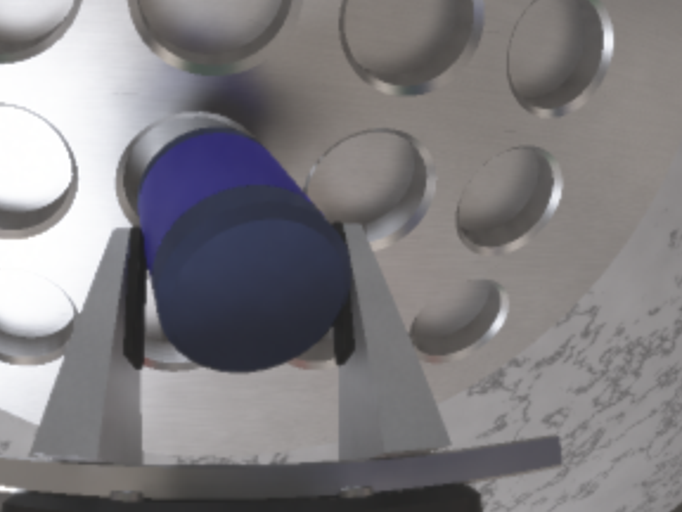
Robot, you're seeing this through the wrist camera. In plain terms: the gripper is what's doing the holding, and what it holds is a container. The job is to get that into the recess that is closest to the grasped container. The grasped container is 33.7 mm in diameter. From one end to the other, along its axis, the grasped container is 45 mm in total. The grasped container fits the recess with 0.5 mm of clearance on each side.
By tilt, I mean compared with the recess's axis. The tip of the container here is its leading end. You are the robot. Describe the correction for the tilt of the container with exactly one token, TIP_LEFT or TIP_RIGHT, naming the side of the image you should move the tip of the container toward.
TIP_RIGHT

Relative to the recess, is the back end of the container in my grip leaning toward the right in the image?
Yes

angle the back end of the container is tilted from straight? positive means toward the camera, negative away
+6°

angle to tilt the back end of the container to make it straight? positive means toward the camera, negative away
-6°

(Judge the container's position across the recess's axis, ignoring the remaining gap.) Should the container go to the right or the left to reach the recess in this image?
The left

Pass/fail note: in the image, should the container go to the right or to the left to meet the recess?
To the left

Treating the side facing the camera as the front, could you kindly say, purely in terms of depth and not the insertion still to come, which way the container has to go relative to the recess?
Toward the back
